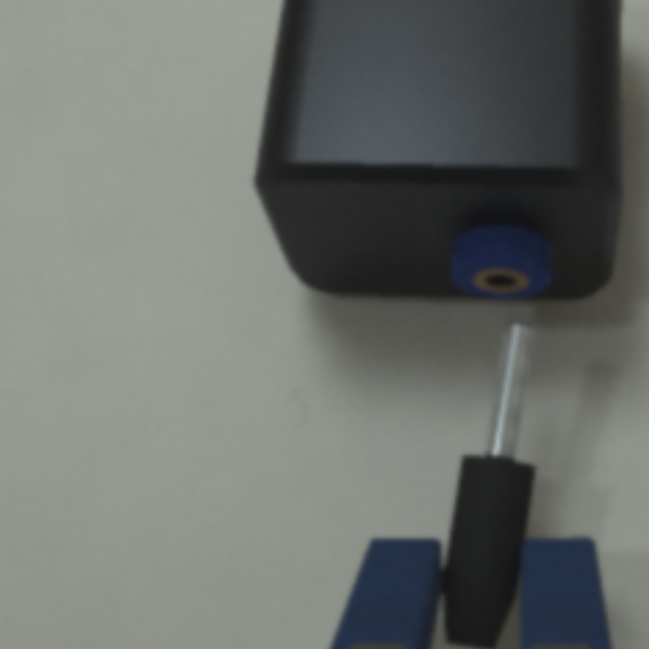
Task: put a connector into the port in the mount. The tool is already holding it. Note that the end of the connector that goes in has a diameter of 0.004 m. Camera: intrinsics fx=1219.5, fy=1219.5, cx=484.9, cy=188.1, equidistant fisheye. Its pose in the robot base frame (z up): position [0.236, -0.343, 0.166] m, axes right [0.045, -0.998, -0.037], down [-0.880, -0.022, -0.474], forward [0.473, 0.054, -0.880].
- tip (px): (520, 323)
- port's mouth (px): (500, 280)
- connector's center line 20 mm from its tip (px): (496, 476)
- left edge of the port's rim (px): (484, 280)
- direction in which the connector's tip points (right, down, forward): [0.15, -0.94, 0.30]
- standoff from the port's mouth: 6.0 mm
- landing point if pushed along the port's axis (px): (521, 281)
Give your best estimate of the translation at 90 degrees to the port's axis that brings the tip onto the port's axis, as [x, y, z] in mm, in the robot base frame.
[0.0, 2.8, 0.0]
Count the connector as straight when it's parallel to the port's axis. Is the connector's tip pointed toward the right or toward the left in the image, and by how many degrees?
Toward the right, 6.4°
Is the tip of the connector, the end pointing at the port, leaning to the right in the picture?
Yes
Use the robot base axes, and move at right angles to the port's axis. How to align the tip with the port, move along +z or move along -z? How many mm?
0.0 mm
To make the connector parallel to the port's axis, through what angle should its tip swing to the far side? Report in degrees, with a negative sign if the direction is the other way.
10.5
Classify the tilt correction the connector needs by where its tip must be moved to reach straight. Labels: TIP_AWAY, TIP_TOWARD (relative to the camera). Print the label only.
TIP_AWAY
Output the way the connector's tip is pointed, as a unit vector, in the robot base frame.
[0.98, -0.12, 0.18]
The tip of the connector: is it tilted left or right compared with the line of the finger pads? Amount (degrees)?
8.9 degrees right
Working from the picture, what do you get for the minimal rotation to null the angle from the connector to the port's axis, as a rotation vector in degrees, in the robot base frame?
[0, 10, 7]
